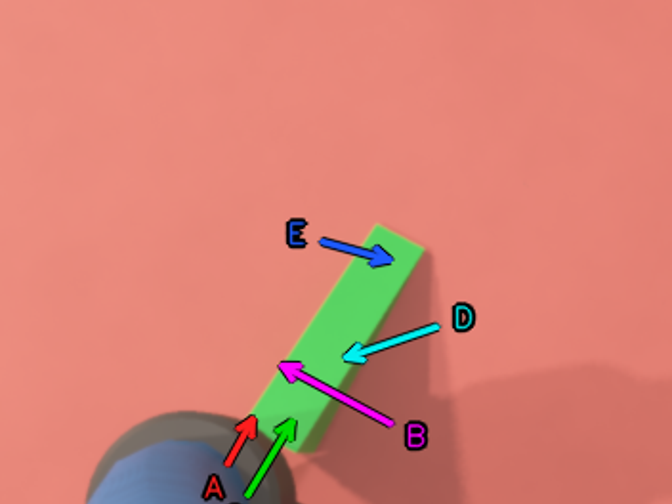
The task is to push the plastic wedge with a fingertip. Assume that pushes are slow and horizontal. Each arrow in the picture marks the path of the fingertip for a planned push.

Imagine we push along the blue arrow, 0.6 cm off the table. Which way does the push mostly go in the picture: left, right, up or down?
right

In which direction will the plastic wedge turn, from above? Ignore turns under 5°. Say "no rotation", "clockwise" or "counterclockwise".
clockwise
